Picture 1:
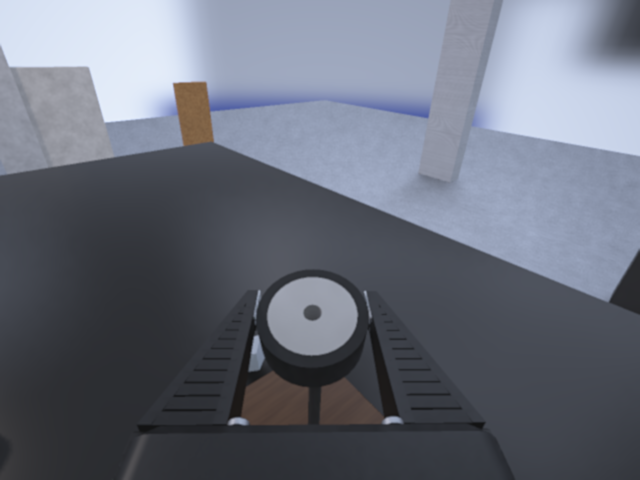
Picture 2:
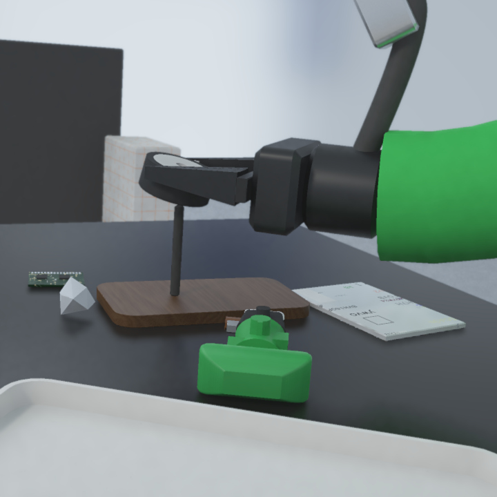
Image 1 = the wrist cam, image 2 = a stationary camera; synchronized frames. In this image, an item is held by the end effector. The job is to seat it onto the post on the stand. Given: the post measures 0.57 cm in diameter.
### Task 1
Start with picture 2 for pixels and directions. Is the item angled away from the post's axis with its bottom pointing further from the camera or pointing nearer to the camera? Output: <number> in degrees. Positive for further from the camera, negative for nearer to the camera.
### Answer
7
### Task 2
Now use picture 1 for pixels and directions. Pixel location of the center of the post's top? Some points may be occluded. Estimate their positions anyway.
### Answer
(316, 354)
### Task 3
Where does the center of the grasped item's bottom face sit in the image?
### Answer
(312, 336)
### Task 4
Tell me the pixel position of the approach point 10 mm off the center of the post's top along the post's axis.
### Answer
(317, 337)
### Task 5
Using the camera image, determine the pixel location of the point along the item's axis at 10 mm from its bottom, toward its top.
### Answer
(312, 323)
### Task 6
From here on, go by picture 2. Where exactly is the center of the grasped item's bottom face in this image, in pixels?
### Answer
(173, 193)
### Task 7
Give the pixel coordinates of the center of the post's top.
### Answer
(179, 205)
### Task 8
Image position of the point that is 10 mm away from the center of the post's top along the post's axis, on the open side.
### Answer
(180, 188)
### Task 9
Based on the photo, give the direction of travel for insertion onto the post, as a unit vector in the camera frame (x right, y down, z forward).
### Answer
[-0.07, 0.97, 0.22]
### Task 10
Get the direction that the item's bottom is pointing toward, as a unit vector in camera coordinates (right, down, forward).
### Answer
[-0.31, 0.90, 0.30]
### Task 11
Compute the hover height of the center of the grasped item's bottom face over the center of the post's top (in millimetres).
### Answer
7.0
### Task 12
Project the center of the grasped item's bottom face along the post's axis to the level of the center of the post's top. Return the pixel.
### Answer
(172, 205)
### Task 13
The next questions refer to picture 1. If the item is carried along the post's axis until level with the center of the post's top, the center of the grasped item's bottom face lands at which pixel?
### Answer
(312, 348)
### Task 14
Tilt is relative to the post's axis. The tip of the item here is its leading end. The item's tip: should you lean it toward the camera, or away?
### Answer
toward
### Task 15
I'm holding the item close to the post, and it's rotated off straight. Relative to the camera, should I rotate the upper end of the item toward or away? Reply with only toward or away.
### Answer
away
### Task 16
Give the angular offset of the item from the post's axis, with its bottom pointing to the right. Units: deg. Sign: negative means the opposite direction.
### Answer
1
